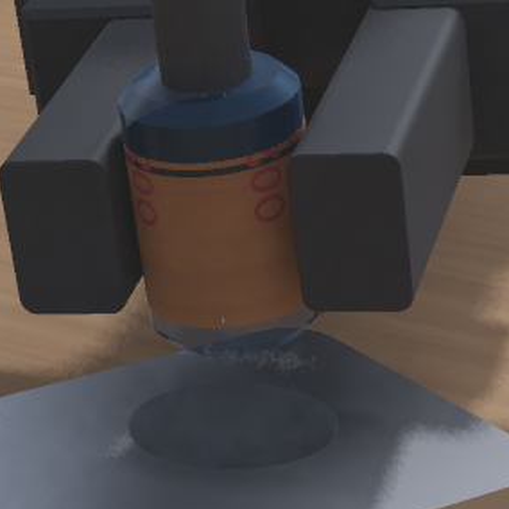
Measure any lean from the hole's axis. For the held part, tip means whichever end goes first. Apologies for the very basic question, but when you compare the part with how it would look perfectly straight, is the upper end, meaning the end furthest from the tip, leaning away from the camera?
No
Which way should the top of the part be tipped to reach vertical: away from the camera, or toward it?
away
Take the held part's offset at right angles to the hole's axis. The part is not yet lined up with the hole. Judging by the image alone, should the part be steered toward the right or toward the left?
Toward the left
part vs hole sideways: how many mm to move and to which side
0.9 mm, left
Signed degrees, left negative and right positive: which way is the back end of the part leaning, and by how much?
-7°
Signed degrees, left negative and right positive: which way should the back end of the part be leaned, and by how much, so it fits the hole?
+7°
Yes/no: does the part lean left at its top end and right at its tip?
yes
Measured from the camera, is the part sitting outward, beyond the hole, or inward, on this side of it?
Inward
